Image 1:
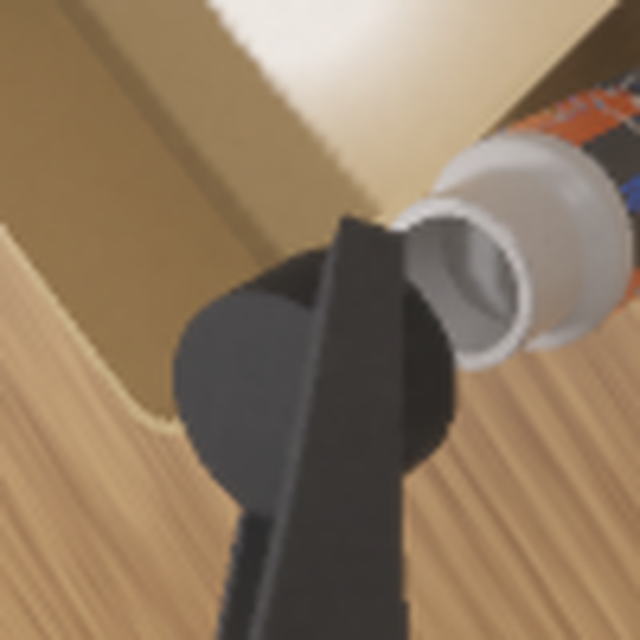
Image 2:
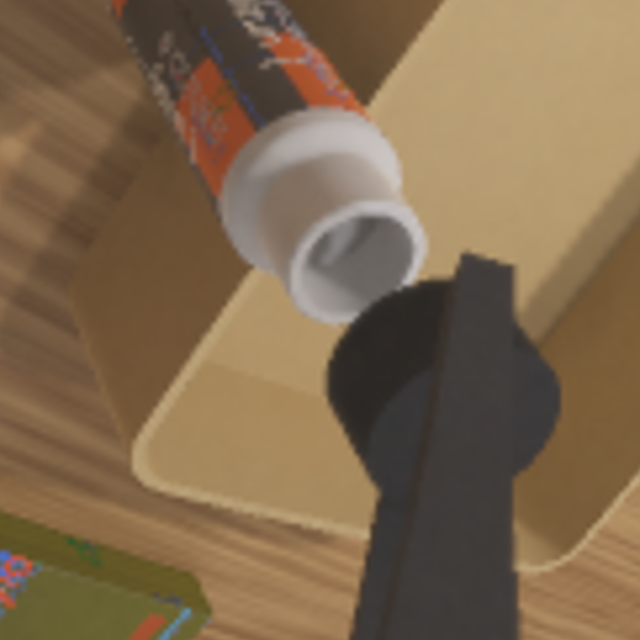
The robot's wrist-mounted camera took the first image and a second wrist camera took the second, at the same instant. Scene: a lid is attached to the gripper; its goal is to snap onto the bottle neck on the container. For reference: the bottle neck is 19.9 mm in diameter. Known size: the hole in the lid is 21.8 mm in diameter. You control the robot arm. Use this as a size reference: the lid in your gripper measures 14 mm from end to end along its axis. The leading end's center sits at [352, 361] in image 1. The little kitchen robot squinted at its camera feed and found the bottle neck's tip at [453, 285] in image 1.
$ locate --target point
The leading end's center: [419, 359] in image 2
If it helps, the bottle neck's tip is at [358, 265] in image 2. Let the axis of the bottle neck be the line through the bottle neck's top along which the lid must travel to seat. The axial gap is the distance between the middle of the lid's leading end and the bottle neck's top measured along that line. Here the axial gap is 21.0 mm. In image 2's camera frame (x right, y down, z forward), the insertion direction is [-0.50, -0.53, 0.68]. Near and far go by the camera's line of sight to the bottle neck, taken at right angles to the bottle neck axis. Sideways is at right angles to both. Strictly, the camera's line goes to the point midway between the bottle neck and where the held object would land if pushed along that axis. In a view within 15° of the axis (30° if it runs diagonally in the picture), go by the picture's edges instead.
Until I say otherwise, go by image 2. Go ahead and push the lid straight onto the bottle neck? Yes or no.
No. Move the lid 1.3 mm away from the camera. Then slide it straight on.

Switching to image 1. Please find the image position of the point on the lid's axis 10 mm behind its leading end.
[298, 399]

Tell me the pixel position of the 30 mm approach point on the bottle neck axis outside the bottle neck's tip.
[296, 380]

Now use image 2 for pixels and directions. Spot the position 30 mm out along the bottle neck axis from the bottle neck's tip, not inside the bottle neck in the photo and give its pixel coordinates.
[456, 412]

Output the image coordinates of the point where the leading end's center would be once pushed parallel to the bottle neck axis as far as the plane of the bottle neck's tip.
[353, 259]

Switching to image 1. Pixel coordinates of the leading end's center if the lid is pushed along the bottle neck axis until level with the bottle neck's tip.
[458, 297]

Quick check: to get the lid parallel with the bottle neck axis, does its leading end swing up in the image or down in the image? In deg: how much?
2 deg down
